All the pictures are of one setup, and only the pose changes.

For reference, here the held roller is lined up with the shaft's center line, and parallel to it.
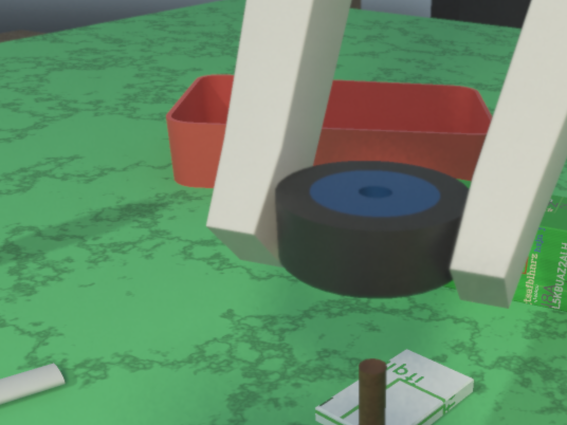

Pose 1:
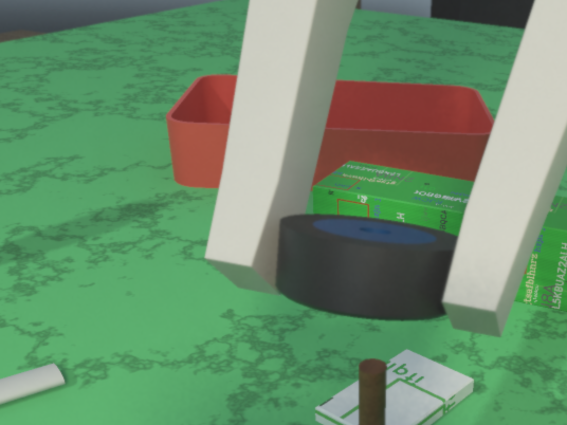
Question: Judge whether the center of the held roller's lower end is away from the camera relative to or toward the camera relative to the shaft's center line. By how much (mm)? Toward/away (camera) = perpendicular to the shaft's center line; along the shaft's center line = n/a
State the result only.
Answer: 1 mm toward
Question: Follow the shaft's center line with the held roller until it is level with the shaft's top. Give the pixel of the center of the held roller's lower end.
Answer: (367, 367)

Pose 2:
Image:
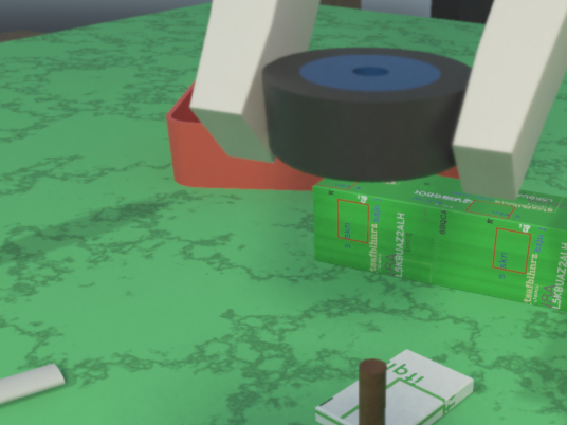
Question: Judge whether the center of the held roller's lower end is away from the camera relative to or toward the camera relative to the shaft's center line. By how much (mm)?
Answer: 1 mm away
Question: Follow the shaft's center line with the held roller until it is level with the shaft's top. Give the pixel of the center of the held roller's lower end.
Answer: (369, 362)

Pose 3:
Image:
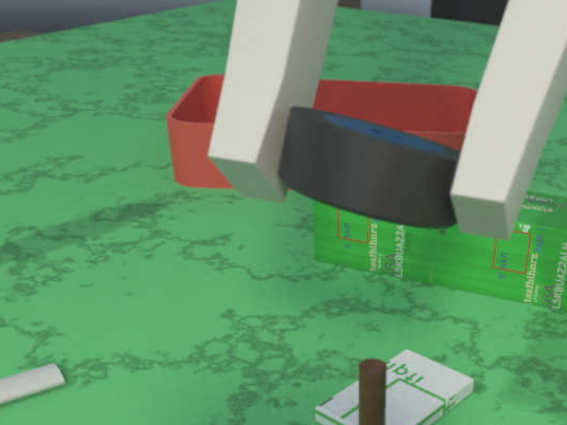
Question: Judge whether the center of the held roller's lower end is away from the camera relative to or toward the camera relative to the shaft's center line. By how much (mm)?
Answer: 7 mm away
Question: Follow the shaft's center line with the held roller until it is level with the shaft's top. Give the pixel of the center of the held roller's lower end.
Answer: (367, 346)

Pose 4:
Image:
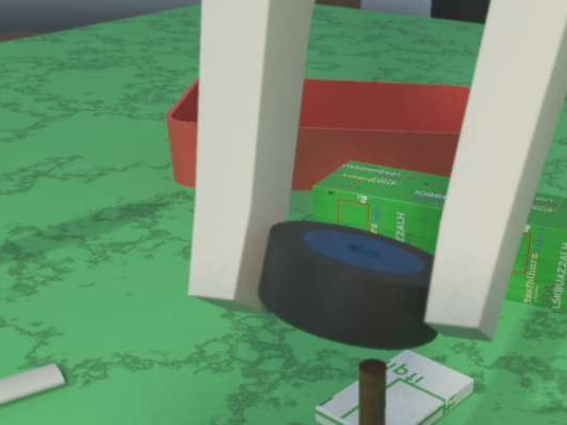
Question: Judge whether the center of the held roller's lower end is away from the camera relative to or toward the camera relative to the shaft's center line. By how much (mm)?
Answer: 2 mm toward
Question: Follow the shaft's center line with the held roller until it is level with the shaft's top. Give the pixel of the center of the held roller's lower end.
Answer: (349, 371)
